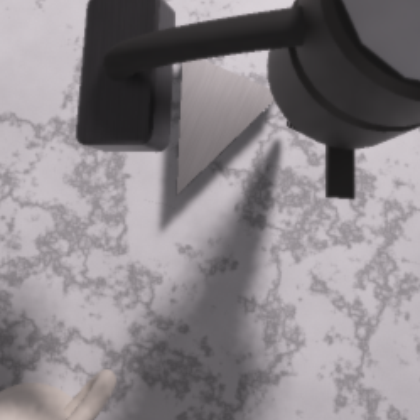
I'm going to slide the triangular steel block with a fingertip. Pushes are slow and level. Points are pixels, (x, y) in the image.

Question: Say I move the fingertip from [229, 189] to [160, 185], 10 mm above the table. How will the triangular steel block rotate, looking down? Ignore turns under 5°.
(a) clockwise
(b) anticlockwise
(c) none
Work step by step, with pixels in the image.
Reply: In the image, it goes mostly left.
The center of mass is at [212, 115].
The push's line passes below the center of mass.
Pushing left, below the center of mass, turns it clockwise.
Answer: a
